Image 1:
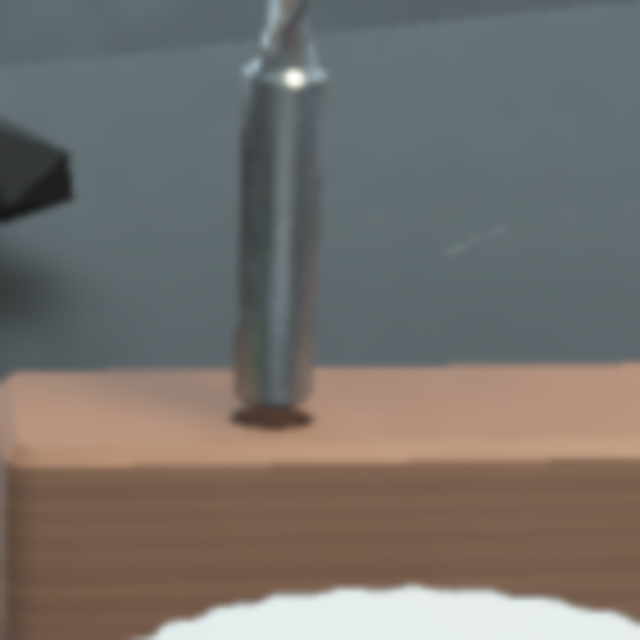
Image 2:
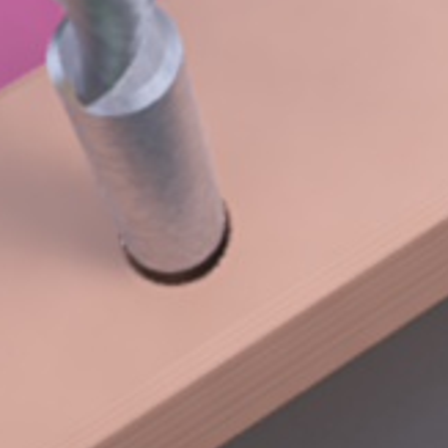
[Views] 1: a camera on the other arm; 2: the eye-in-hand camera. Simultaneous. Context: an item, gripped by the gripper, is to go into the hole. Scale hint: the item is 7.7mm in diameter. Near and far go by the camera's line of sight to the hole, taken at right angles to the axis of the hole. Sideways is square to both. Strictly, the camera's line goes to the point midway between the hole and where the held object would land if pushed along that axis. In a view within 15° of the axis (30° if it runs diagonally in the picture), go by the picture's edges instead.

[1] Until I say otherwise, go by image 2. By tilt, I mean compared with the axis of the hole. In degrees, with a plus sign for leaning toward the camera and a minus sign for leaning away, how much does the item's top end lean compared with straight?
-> +2°
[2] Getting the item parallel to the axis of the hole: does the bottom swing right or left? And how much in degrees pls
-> right, 1°
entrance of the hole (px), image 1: (271, 417)
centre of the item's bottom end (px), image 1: (272, 399)
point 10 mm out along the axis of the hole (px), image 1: (273, 317)
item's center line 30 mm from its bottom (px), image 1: (283, 96)
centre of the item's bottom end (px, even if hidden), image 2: (173, 223)
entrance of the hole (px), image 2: (175, 232)
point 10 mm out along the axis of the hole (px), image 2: (156, 184)
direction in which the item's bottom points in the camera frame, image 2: [0.00, 0.45, 0.89]
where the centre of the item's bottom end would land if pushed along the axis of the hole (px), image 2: (177, 232)
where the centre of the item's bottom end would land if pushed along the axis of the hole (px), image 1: (272, 417)
